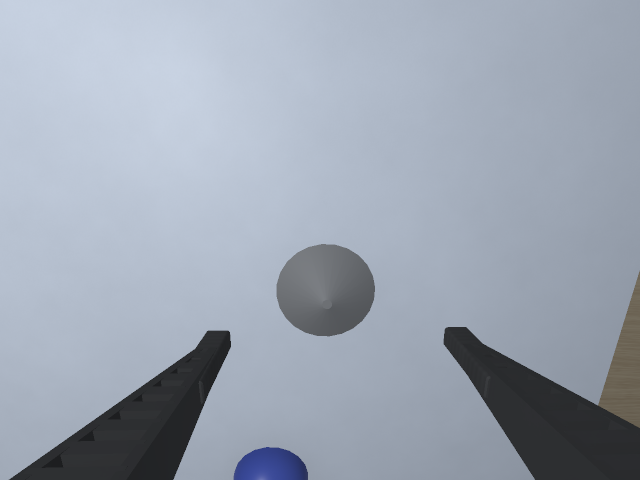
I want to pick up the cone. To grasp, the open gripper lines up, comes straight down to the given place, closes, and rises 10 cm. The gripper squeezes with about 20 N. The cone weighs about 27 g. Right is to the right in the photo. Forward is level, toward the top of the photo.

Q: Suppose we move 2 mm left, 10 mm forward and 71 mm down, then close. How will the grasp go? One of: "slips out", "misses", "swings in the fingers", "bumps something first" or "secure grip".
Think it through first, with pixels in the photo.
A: Open fingertips: (257, 266) and (396, 264)
Their height above the table: 11 mm
Way in: clear.
Between the pads: nothing. They close 2 mm short of it.
Answer: misses
